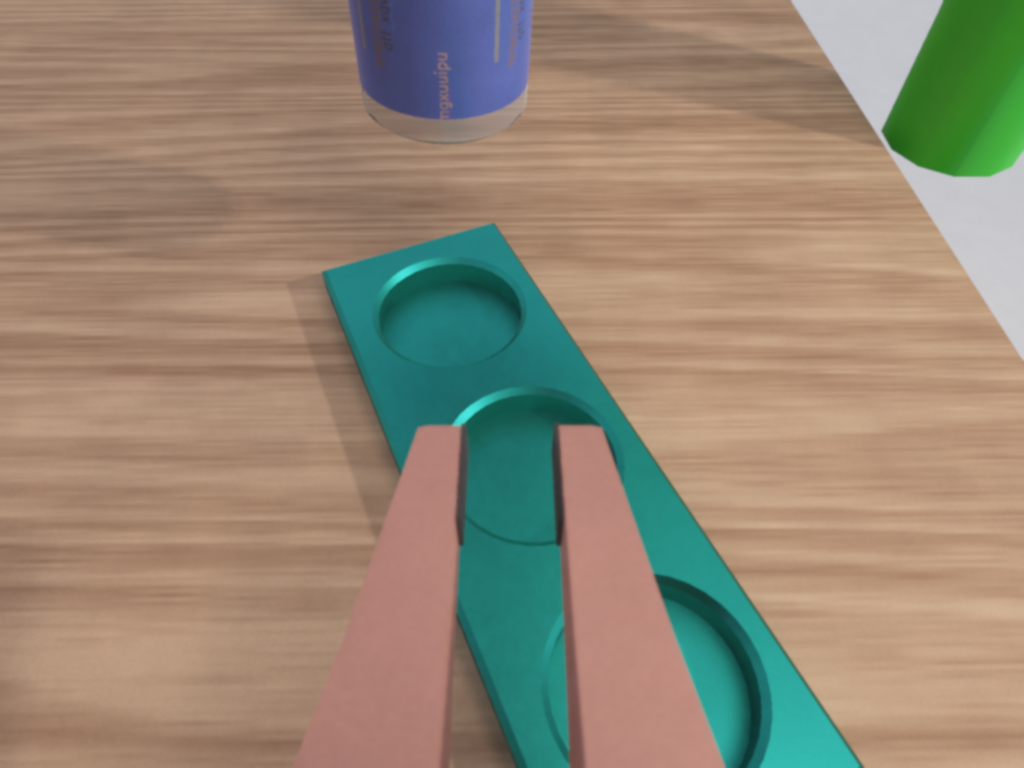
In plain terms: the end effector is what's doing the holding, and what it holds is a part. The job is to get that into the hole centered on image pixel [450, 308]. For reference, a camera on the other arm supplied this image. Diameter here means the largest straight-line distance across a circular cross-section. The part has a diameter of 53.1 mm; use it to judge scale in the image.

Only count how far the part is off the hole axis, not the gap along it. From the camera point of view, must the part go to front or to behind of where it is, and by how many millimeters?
To front, 30.1 mm
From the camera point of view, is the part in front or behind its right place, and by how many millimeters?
Behind, 30.1 mm
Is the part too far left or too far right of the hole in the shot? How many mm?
Right, 4.8 mm
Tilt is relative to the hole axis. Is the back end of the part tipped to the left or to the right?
right
